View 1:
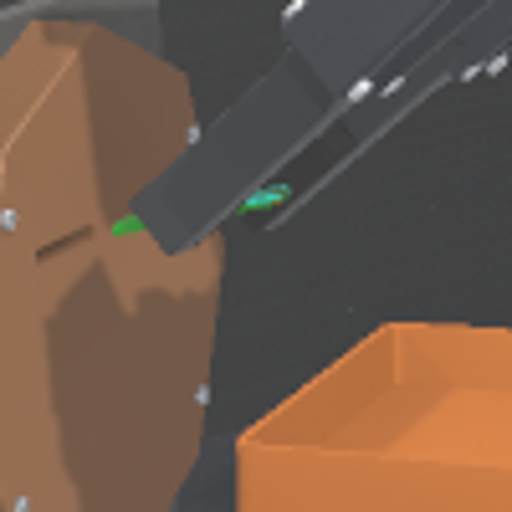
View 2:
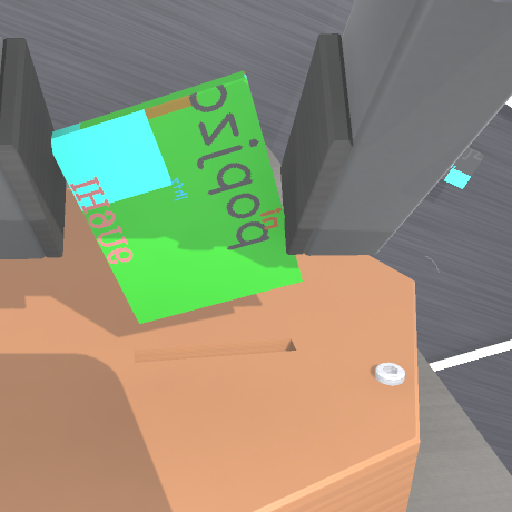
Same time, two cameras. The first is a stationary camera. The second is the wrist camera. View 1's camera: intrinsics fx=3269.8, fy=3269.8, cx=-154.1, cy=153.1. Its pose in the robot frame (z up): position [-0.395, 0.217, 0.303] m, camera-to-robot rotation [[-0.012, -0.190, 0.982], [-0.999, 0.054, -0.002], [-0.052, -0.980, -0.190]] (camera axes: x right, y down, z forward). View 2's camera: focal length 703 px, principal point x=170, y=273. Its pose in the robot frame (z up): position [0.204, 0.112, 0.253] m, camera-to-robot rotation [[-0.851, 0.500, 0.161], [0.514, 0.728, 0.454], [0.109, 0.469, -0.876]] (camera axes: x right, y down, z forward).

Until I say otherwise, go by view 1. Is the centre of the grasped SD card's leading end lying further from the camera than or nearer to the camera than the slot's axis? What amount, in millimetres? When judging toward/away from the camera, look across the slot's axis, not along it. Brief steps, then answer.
View 1: leading end at x=120, y=225, slot at x=65, y=244
View 2: leading end at x=219, y=299, slot at x=214, y=350
Let g be the gap along the axis, d the offset away from view 1's camera, and s the offset downward in view 1
s ≈ -4.3 mm
In view 1 it looks 10.3 mm out along the axis: 0.9 g + 0.43 d = 10.3
In view 2 it looks 0.5 mm across the axis (right is positive): -1.0 d + 0.07 s = 0.5
Solving: g = 11.8 mm, d = -0.8 mm
Final answer: nearer, 0.8 mm
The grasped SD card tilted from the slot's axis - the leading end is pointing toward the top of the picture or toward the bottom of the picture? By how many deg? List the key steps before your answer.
Leading end at x=120, y=225
30 mm back along its center line: x=275, y=195
If it were straight, that would be at x=266, y=235
The difference has a component of 40.5 px toward the top of the picture
At about 5.32 px/mm, that's 40.5 / 5.32 = 7.6 mm
Its back end leans asin(7.6 / 30) = 15° that way, so its leading end points toward the bottom of the picture
Final answer: down, 15°
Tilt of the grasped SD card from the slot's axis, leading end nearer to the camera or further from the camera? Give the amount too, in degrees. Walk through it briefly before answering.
If it were straight, the grasped SD card would be seen about 65° from end-on
It's seen about 82° from end-on
Its back end leans 82 - 65 = 17° further from the camera, so its leading end points nearer to the camera
Final answer: nearer, 17°
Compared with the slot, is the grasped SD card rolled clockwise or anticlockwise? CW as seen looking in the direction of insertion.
clockwise
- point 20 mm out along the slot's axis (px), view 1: x=160, y=251
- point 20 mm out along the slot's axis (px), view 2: x=217, y=234
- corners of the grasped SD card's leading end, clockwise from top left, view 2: x=139, y=314, x=300, y=272, x=302, y=282, x=139, y=325
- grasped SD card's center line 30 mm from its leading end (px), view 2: x=149, y=120
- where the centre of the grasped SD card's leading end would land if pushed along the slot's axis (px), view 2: x=217, y=366
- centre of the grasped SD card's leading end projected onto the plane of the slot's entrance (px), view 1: x=65, y=222
